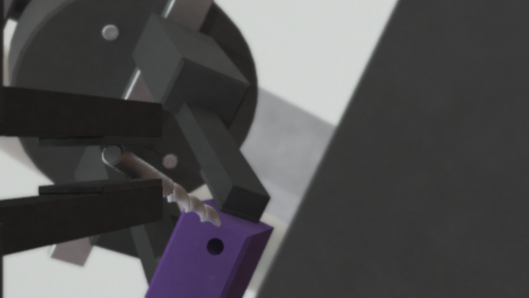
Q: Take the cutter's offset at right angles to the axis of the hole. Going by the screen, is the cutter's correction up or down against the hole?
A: The correction is down on the screen.

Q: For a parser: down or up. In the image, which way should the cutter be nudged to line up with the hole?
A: down

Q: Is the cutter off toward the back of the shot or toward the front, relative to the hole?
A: Toward the front

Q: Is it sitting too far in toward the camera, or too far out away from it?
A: Too far in toward the camera

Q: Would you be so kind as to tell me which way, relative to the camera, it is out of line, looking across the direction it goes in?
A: Toward the camera

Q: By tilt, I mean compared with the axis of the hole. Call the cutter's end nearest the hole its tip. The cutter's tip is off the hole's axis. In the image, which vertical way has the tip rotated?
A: Down

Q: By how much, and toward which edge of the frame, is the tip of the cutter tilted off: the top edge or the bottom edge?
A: 16° toward the bottom edge

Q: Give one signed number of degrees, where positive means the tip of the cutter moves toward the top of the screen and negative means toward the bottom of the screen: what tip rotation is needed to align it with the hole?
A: 16
